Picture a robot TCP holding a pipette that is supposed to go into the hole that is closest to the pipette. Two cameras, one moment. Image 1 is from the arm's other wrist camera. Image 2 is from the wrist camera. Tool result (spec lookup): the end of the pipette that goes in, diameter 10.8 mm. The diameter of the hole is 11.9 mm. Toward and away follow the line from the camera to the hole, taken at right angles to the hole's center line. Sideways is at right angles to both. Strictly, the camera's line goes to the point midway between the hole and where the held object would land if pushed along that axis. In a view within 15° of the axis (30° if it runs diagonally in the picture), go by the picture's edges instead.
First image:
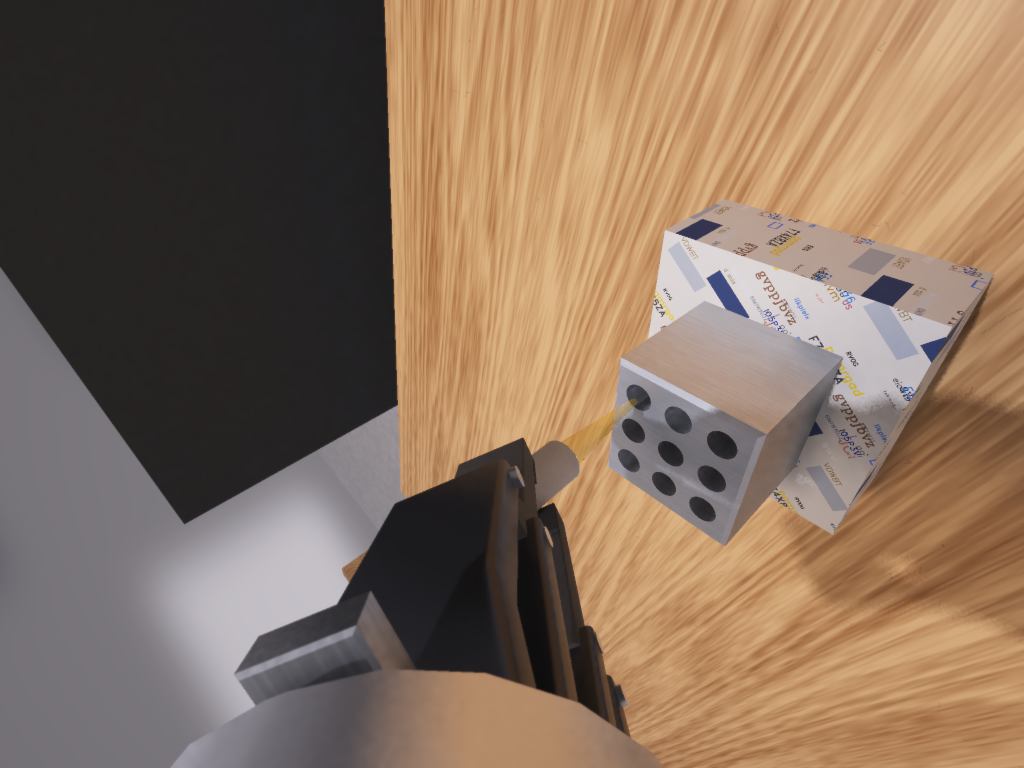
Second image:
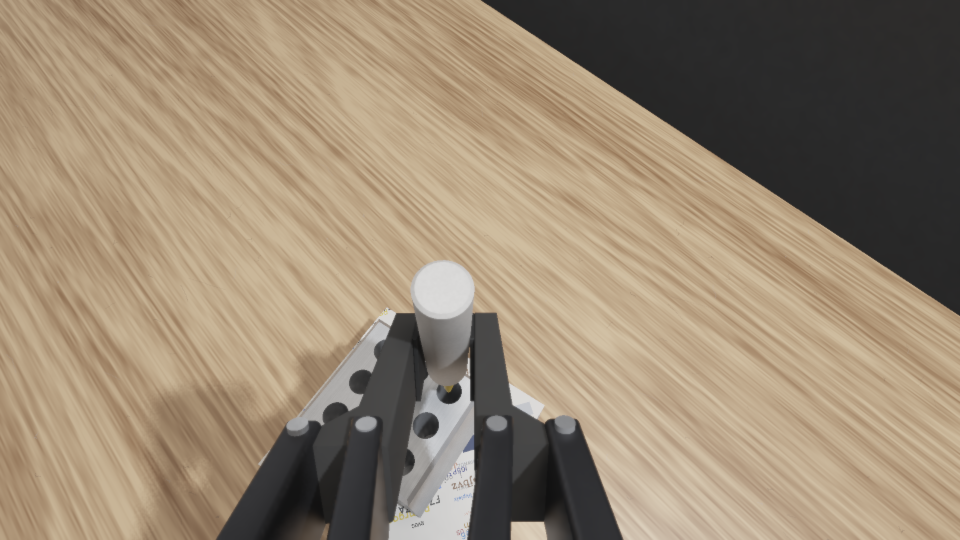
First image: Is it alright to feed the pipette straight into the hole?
Not yet. Tilt the pipette's tail end 5.8° away from the camera, pivoting on its leading end. Then slide it straight in.
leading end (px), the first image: [635, 400]
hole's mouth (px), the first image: [638, 397]
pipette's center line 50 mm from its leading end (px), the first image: [555, 464]
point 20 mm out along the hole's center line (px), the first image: [606, 422]
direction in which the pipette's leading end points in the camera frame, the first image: [0.68, -0.42, 0.60]
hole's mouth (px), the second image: [449, 391]
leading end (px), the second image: [448, 389]
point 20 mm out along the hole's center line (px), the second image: [447, 377]
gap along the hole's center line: 2.2 mm
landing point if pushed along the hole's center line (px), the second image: [448, 391]
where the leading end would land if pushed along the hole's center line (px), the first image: [638, 398]
